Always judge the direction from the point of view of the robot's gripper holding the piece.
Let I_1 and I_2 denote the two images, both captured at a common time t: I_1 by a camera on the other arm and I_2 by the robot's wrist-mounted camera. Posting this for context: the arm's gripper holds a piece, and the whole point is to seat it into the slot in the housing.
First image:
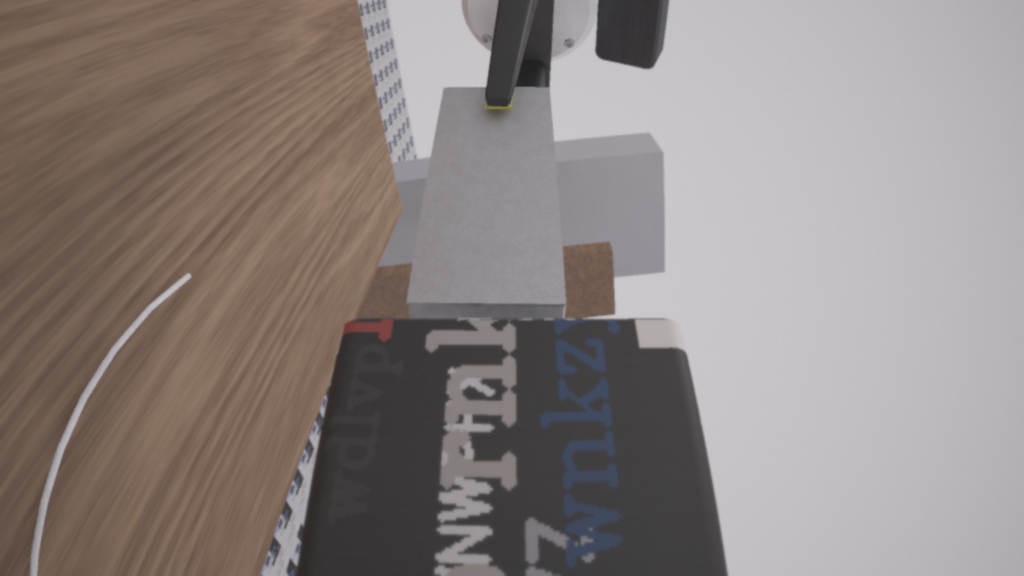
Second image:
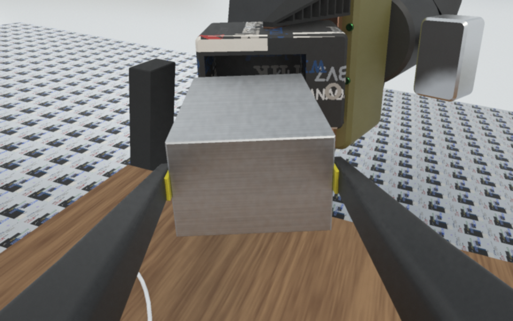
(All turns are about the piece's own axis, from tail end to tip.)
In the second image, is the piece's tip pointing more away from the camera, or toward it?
Away
